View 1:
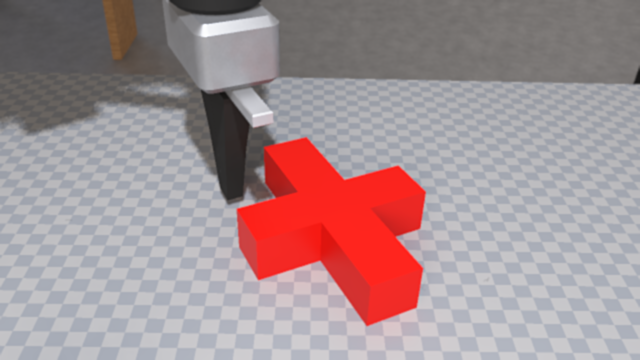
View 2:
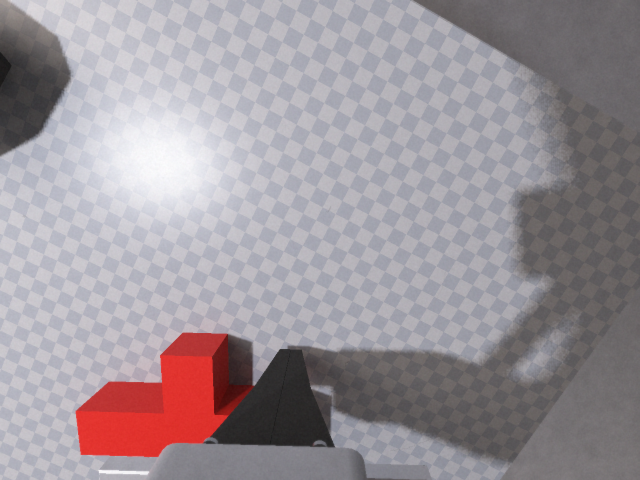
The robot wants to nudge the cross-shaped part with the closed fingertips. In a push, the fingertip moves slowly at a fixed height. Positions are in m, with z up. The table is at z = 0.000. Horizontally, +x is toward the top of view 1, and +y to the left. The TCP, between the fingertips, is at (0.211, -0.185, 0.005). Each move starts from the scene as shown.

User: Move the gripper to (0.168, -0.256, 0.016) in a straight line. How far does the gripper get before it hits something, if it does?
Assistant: About 0.034 m

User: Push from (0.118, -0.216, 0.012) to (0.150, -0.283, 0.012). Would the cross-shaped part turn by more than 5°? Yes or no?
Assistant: Yes

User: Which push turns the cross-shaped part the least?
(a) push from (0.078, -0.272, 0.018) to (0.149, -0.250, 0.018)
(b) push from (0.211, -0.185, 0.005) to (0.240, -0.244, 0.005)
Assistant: (a)

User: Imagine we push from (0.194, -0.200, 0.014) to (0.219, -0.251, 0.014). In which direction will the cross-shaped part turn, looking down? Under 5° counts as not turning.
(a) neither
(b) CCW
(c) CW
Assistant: c

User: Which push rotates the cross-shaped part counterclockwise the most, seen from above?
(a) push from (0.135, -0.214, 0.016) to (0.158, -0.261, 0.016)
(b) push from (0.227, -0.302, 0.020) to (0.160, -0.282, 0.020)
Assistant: (a)

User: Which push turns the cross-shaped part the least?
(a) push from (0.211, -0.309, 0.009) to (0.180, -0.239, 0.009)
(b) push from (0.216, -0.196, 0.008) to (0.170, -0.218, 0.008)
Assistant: (a)

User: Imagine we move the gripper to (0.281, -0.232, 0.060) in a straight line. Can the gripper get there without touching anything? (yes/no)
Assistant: no

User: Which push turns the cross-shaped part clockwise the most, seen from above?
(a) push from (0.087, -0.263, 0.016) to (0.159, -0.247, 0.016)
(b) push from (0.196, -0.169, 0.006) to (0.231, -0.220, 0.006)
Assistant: (b)

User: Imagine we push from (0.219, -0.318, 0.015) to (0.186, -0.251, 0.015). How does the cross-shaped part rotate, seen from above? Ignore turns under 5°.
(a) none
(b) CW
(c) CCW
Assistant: a

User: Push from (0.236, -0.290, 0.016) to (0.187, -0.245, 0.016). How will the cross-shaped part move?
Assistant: It slides, and turns clockwise by about 5° (seen from above).
